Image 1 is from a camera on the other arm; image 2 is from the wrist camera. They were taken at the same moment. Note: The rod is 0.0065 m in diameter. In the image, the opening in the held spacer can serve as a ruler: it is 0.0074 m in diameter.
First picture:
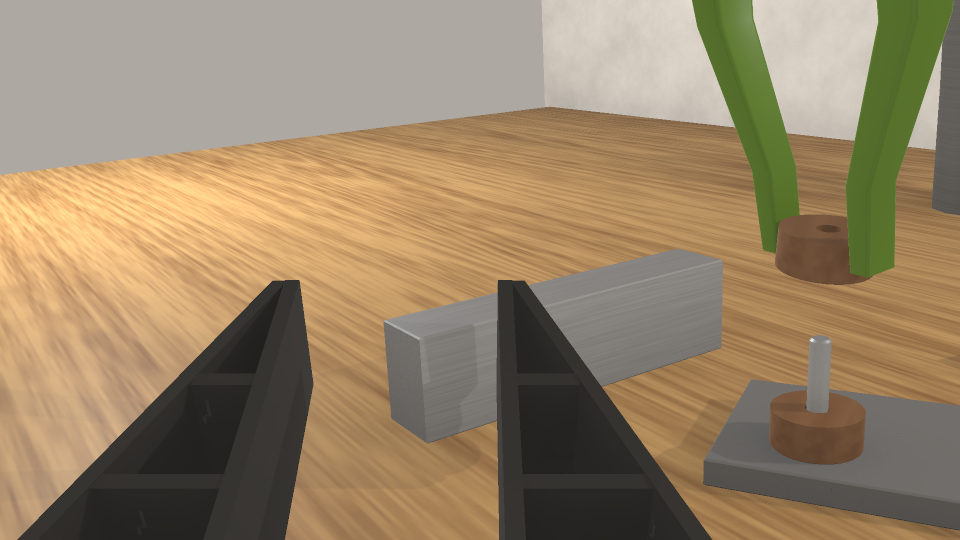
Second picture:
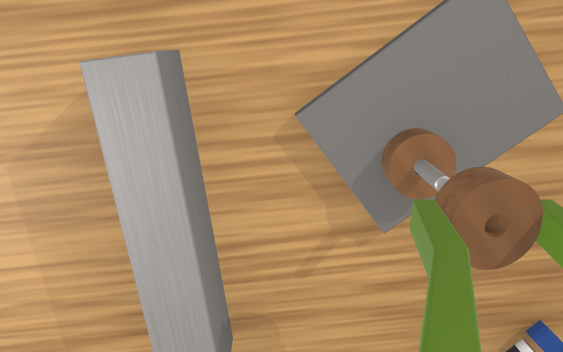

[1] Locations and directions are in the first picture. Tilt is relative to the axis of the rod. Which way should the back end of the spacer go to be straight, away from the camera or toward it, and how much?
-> Away from the camera, 4 degrees.

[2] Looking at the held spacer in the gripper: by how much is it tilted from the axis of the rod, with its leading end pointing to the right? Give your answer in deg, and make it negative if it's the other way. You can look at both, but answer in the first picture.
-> -4

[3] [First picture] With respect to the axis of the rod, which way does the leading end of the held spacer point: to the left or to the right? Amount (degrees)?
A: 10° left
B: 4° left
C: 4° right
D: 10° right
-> B
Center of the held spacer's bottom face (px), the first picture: [823, 267]
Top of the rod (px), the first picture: [820, 337]
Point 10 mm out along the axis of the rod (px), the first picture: [822, 307]
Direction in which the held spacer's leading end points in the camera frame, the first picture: [0.01, 0.94, 0.35]
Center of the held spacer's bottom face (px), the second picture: [473, 209]
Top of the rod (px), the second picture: [444, 185]
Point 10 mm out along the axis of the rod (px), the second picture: [455, 194]
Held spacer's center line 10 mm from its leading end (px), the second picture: [491, 222]
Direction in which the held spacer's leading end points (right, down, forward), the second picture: [-0.12, -0.30, 0.95]
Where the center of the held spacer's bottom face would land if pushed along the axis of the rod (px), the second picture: [445, 186]
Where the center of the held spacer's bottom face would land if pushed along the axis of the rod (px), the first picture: [820, 338]

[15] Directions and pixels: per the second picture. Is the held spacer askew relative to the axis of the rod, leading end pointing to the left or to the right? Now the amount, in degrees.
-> 6° left

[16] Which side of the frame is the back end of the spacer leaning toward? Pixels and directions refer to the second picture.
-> Right
